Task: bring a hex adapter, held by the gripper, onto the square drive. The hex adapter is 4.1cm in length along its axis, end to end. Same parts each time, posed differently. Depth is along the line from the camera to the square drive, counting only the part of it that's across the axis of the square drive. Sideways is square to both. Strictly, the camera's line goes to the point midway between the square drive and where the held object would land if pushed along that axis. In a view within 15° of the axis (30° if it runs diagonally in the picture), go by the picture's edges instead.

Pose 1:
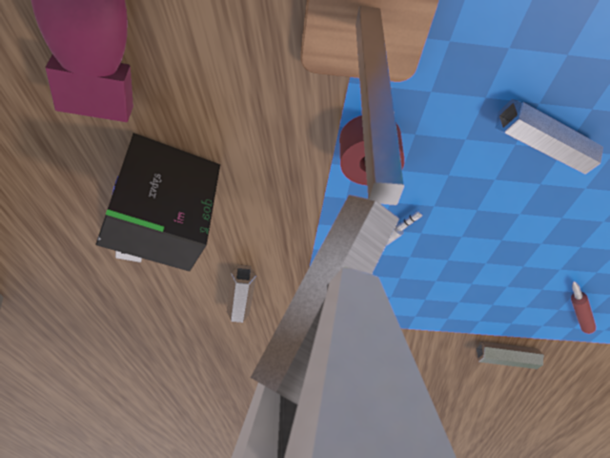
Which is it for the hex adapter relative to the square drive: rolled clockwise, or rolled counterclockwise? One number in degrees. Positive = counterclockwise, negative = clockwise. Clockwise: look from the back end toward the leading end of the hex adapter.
-28
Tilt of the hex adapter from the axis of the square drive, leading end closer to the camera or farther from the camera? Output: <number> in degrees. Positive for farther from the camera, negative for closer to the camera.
-15
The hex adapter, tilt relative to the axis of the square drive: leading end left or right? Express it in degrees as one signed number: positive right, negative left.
30
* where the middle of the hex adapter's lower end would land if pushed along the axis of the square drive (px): (371, 197)

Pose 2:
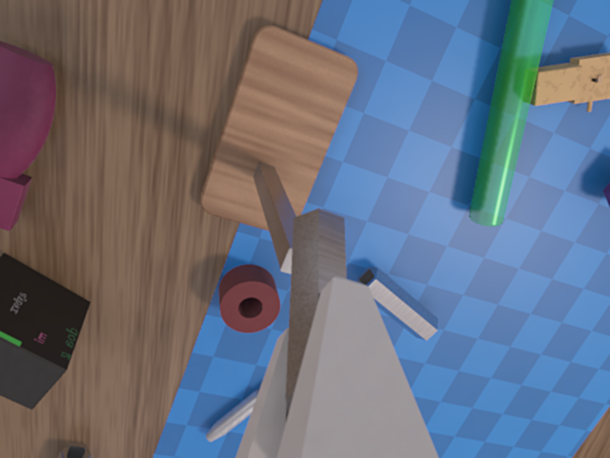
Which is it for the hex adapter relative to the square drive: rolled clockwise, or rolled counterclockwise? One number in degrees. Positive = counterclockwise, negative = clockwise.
-5
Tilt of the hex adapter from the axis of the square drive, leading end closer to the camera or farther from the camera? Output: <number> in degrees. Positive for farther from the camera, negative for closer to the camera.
-23
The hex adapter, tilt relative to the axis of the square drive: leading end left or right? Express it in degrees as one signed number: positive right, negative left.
20
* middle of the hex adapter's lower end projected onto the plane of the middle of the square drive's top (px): (316, 220)

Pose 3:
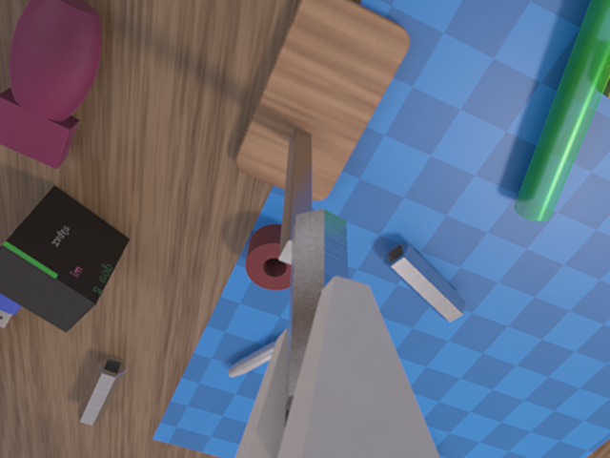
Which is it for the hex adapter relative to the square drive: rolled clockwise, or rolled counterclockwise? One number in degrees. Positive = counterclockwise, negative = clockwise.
-14
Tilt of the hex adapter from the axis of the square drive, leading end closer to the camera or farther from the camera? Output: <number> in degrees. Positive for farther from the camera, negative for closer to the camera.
-19
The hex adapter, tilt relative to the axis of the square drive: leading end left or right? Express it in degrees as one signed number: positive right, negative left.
1
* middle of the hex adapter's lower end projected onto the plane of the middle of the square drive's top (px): (318, 220)

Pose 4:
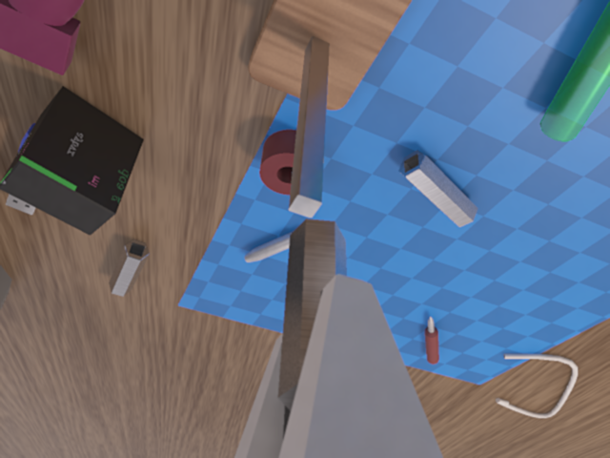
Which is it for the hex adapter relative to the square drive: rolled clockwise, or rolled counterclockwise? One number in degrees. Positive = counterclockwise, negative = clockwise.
19
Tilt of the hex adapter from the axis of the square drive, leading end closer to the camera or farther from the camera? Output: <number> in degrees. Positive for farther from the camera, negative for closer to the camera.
7
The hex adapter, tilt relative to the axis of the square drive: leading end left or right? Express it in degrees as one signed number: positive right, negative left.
-1
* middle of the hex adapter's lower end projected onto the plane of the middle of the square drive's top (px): (319, 207)
